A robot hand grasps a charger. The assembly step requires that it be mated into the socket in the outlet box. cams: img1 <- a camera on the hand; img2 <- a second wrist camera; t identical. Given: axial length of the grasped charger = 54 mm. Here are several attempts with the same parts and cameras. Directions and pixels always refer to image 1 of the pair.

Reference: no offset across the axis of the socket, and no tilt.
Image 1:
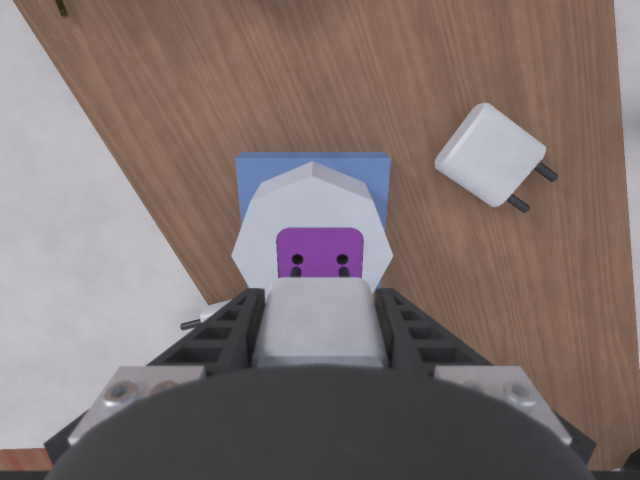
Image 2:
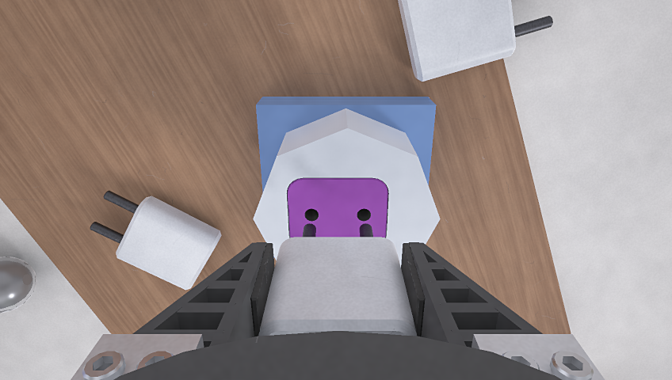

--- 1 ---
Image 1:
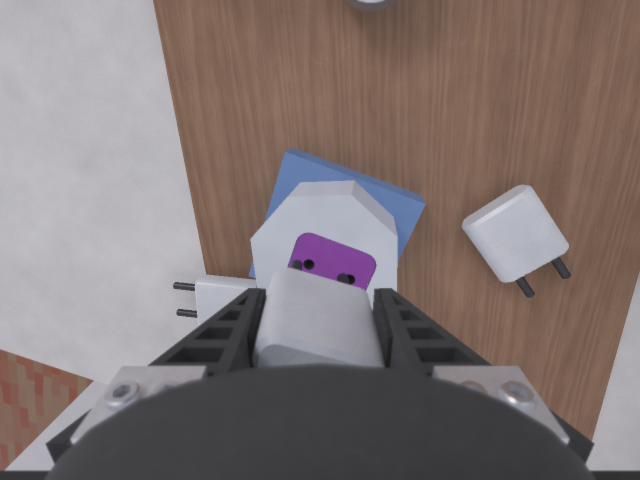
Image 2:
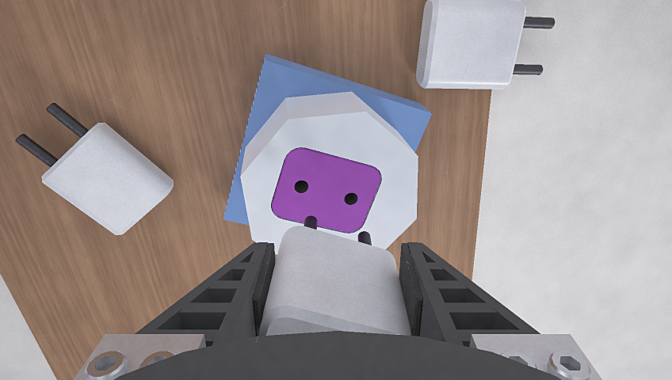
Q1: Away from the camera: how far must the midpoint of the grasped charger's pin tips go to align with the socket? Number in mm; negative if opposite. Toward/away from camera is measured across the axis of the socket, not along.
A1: +6
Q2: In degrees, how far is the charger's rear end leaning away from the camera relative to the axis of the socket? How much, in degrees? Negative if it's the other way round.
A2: +1
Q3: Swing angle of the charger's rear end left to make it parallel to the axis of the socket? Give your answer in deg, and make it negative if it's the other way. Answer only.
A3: +8
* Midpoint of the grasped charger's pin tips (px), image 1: [320, 270]
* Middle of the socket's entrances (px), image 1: [329, 272]
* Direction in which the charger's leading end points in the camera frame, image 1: [0.00, -0.40, 0.92]

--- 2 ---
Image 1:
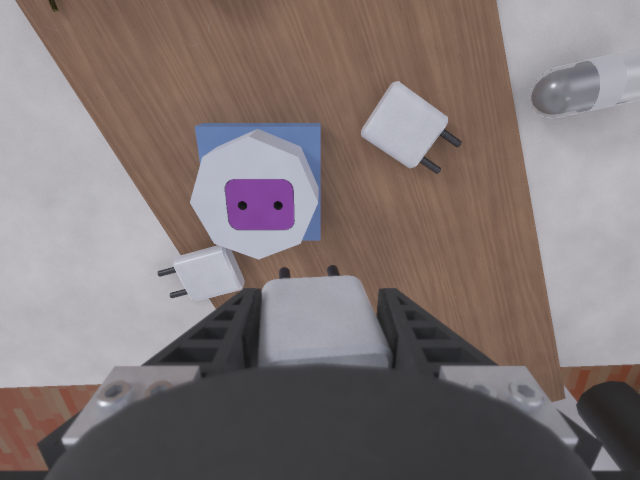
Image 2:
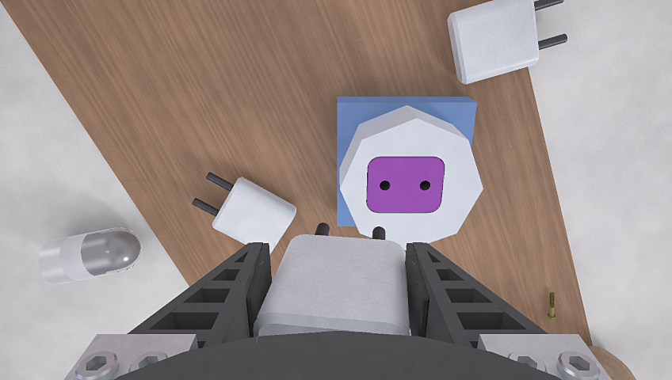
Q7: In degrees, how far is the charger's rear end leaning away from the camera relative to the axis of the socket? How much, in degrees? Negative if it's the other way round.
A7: -2
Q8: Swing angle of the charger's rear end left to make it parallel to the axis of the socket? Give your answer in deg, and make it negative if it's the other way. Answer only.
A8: +6
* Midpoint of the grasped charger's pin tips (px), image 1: [308, 270]
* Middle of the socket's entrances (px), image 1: [260, 205]
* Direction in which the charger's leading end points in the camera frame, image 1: [-0.12, -0.41, 0.91]
